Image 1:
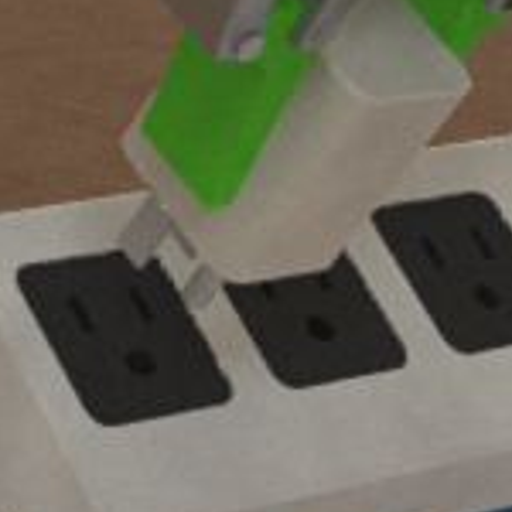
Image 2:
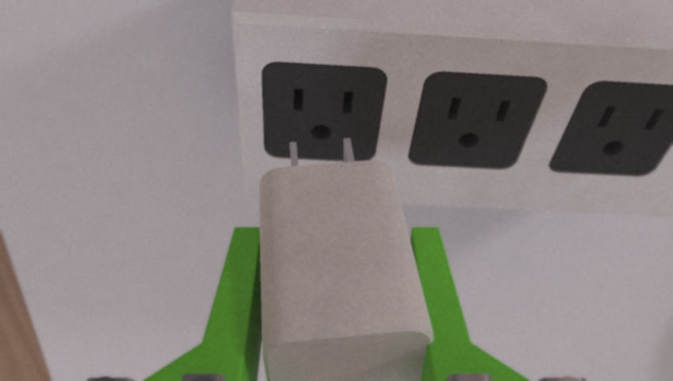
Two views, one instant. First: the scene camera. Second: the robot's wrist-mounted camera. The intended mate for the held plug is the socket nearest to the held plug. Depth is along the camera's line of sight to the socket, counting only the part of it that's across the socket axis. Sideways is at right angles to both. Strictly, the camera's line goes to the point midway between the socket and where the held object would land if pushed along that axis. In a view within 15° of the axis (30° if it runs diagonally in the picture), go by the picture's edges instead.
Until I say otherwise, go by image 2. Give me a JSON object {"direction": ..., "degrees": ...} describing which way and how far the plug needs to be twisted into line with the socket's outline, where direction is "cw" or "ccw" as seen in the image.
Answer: {"direction": "cw", "degrees": 3.8}
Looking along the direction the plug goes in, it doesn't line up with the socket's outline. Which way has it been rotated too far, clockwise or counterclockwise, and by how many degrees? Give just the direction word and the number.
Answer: counterclockwise 3.8
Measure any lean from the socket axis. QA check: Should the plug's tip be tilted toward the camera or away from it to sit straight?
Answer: The tip should be tilted 4.6° toward the camera.
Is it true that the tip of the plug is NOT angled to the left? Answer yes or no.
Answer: no
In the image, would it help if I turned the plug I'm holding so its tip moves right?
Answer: Yes
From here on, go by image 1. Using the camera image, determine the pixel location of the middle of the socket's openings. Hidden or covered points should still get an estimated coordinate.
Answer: [124, 334]
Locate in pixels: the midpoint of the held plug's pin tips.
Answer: [172, 273]
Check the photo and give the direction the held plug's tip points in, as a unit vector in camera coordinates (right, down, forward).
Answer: [-0.42, 0.62, 0.66]
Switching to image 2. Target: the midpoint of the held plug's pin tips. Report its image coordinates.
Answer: [320, 165]
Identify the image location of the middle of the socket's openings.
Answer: [322, 116]
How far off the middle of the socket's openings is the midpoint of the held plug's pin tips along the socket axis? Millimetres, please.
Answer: 17.5 mm
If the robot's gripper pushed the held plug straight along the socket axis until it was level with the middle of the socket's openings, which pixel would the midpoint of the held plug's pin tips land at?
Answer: [322, 116]
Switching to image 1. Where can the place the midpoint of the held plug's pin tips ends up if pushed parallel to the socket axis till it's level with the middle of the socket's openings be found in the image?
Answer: [125, 335]
